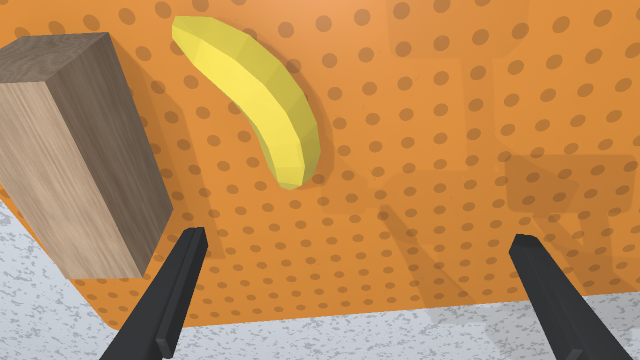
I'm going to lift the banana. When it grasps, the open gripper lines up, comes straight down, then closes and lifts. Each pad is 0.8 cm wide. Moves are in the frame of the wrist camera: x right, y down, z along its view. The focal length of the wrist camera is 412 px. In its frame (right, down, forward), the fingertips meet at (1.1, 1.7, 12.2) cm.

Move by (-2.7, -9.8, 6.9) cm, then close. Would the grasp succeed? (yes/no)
no
